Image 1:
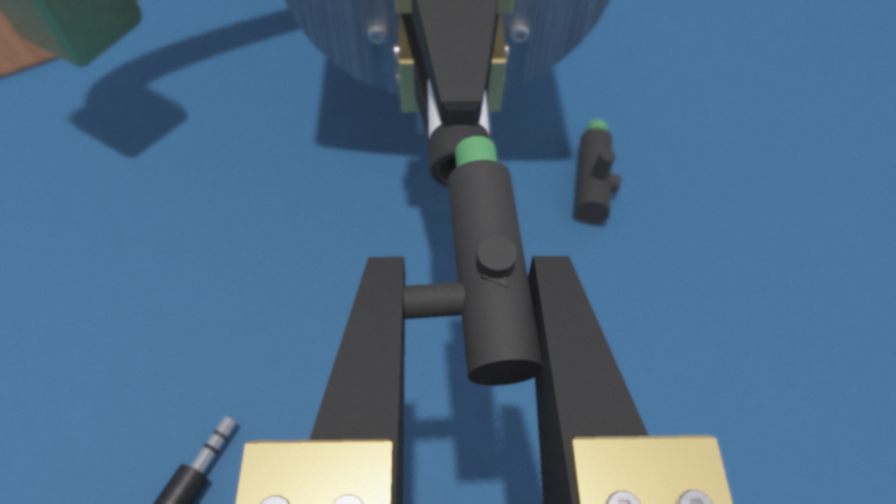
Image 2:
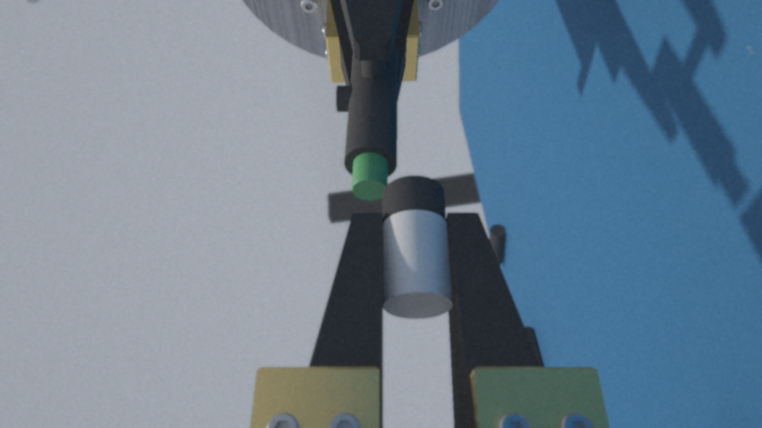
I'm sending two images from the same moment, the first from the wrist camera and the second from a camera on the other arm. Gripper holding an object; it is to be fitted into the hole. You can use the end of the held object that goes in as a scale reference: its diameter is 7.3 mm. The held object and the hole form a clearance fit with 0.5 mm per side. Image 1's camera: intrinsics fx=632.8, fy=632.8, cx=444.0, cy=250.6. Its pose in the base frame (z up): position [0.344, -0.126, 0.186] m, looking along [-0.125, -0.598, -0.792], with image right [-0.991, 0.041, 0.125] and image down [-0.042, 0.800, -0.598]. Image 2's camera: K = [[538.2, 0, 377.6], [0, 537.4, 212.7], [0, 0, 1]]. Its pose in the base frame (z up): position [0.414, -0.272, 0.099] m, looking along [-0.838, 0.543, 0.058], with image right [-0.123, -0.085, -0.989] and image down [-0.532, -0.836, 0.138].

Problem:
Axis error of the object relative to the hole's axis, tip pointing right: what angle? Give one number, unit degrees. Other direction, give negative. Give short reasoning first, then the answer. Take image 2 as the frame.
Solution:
Tip at (369, 190)
30 mm back along its center line: (373, 89)
If it were straight, that would be at (370, 84)
The difference has a component of 2.8 px right
At about 4.29 px/mm, that's 2.8 / 4.29 = 0.7 mm
Its back end leans asin(0.7 / 30) = 1° that way, so its tip points left
=> -1

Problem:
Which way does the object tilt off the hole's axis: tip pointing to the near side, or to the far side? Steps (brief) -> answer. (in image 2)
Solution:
Tip at (369, 190)
30 mm back along its center line: (373, 89)
If it were straight, that would be at (370, 84)
The difference has a component of 4.9 px to the far side
At about 3.15 px/mm, that's 4.9 / 3.15 = 1.6 mm
Its back end leans asin(1.6 / 30) = 3° that way, so its tip points to the near side
=> near side

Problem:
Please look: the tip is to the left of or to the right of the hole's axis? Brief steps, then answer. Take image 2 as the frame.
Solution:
Tip at (369, 190), hole at (413, 192)
Gap along the axis ≈ 1.9 mm
Pushed straight in, it lands at (369, 198)
Its miss has a component of 43.9 px left
Scale that way ≈ 5.04 px/mm
Offset = 43.9 / 5.04 = 8.7 mm
=> left

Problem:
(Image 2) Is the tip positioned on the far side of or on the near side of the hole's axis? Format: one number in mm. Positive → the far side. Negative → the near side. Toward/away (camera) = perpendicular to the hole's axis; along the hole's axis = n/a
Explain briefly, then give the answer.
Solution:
Image 2: tip at (369, 190), hole at (413, 192)
Image 1: tip at (474, 148), hole at (461, 171)
Let g be the gap along the axis, d the offset away from image 2's camera, and s the offset to the right in image 2
s ≈ -8.7 mm
In image 2 it looks 0.7 mm out along the axis: 0.82 g - 0.57 d - 0.03 s = 0.7
In image 1 it looks 2.7 mm across the axis (right is positive): 1.0 d - 0.09 s = 2.7
Solving: g = 1.9 mm, d = 1.9 mm
=> 1.9
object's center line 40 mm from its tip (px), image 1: (503, 357)
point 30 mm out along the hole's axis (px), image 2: (408, 83)
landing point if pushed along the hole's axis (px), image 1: (474, 140)
